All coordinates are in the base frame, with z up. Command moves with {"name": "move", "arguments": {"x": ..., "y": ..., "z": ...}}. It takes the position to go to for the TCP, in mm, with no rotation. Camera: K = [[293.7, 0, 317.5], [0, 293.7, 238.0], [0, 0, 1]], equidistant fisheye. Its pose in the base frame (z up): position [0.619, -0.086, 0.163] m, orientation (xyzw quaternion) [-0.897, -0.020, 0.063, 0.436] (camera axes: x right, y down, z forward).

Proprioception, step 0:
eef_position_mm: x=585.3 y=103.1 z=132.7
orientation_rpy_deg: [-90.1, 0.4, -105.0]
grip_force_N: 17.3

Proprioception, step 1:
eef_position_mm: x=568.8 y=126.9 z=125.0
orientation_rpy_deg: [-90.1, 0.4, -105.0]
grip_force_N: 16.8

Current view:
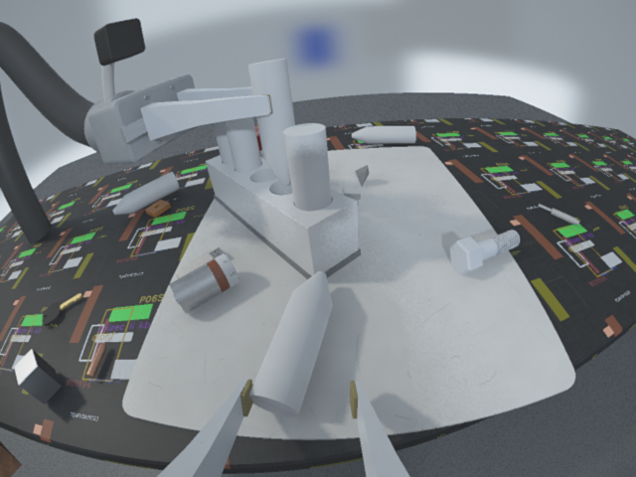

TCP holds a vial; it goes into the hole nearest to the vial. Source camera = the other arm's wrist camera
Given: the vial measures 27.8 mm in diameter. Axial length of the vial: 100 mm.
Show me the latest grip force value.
16.8 N
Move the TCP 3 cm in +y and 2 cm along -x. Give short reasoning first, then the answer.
Now at x=568.8 y=126.9 z=125.0
Move by x=-20.0 y=30.0 z=0.0
x: 568.8 - 20.0 = 548.8
y: 126.9 + 30.0 = 156.9
z: 125.0 + 0.0 = 125.0
Final answer: {"name": "move", "arguments": {"x": 548.8, "y": 156.9, "z": 125.0}}
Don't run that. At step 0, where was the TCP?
x=585.3 y=103.1 z=132.7
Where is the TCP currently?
x=568.8 y=126.9 z=125.0
